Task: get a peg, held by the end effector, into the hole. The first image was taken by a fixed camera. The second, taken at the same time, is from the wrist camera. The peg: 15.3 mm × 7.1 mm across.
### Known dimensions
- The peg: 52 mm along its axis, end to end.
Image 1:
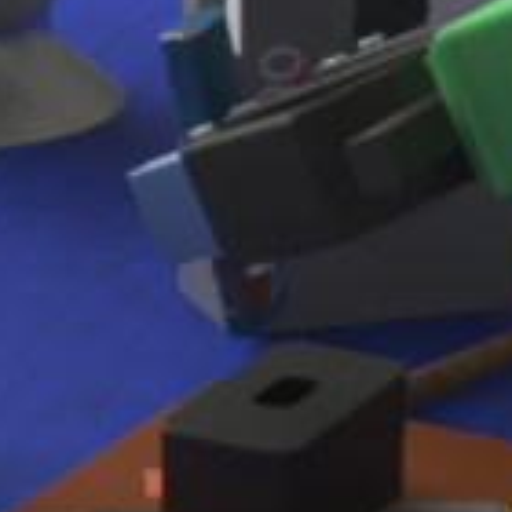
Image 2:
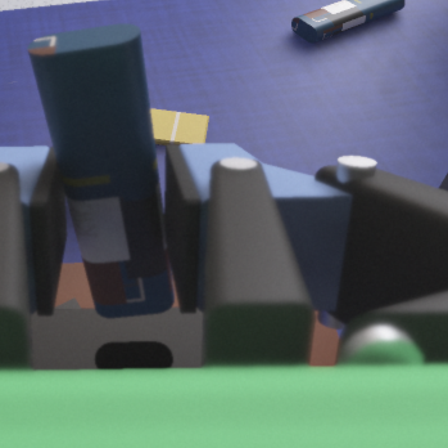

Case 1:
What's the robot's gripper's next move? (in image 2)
Tilt the peg's top 9° to the right and 10° toward the viewer, pivoting on its tip. Shift the peg 5.4 mm toward the viewer. Then push it straight in.
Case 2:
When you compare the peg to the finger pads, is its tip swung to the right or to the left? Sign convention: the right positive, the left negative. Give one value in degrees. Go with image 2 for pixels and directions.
8
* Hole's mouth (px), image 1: (286, 392)
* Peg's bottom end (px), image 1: (258, 315)
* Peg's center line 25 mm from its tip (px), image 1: (227, 177)
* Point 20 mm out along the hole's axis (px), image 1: (289, 278)
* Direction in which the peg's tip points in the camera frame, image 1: [0.27, 0.92, 0.28]
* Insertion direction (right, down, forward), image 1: [0.04, 0.96, 0.29]
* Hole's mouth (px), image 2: (133, 358)
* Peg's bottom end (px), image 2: (134, 301)
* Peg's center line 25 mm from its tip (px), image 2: (114, 197)
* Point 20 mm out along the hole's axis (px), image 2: (135, 304)
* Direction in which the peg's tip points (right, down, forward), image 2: [0.15, 0.79, 0.60]
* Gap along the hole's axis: 12.4 mm
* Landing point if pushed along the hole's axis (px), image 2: (133, 334)
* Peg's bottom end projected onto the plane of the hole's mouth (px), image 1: (256, 385)
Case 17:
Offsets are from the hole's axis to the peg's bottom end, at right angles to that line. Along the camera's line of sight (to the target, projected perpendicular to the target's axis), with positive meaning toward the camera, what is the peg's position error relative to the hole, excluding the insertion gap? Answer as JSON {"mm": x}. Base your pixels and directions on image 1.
{"mm": -2.4}
